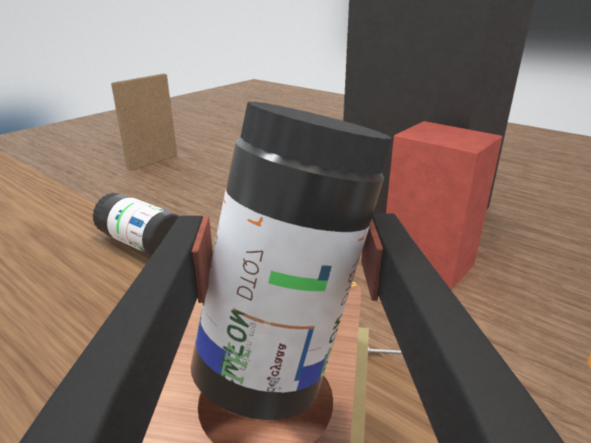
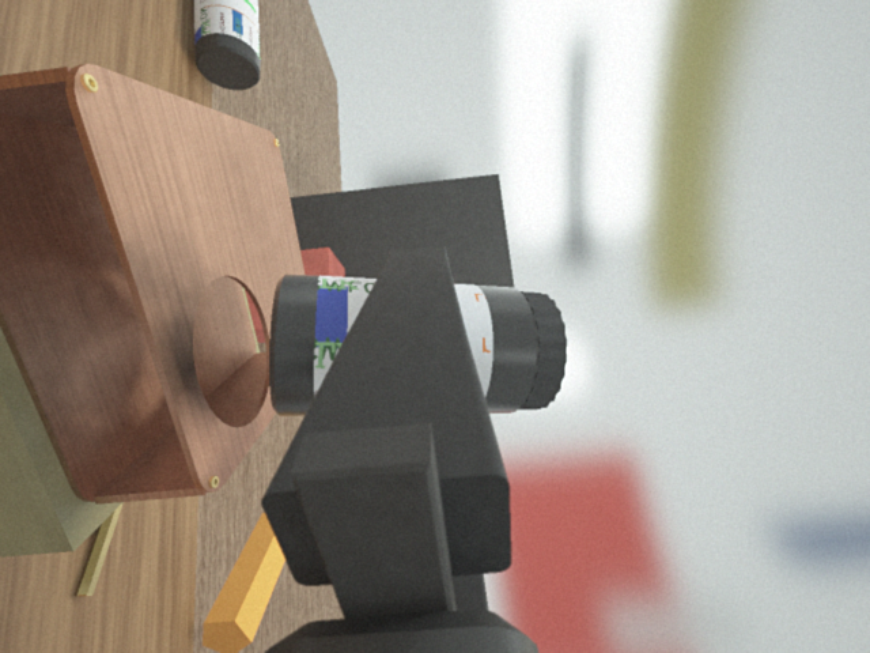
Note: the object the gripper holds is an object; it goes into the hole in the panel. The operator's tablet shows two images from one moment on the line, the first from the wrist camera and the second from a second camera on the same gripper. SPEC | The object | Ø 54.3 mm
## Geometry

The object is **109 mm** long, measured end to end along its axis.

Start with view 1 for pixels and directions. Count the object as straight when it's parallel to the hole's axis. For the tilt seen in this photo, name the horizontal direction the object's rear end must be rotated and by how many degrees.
Left, 14.8°
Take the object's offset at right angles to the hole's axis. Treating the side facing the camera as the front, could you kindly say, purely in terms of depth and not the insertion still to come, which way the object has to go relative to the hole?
Toward the back
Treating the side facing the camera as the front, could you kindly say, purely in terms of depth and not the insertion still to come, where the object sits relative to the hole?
In front of it
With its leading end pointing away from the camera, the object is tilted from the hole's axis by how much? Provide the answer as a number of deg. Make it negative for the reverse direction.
-9.2
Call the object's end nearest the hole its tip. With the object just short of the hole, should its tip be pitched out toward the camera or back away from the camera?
Back away from the camera
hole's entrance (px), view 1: (265, 398)
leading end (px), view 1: (254, 376)
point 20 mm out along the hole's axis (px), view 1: (264, 365)
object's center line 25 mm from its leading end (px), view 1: (267, 325)
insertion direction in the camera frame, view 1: [0.01, 0.88, 0.48]
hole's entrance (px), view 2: (238, 350)
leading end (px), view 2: (278, 344)
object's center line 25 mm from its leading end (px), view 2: (344, 346)
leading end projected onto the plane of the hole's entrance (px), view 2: (230, 349)
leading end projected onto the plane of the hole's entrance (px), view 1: (256, 408)
